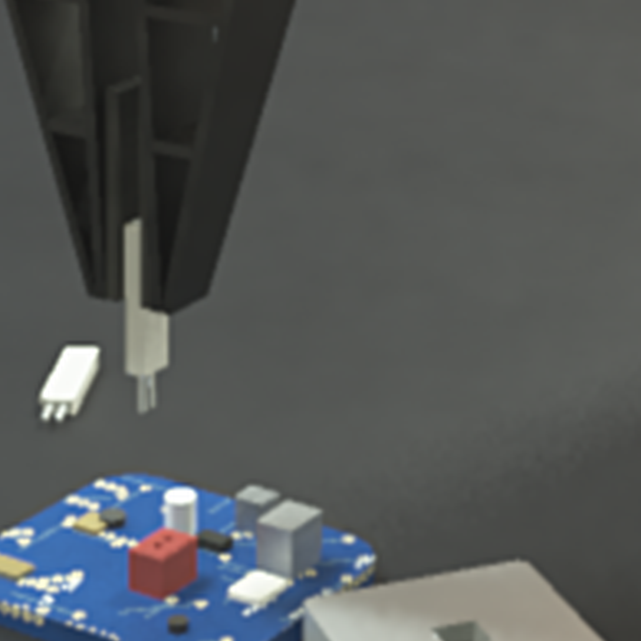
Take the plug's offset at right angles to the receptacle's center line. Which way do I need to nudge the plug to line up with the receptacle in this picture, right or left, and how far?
Right, 2.5 mm
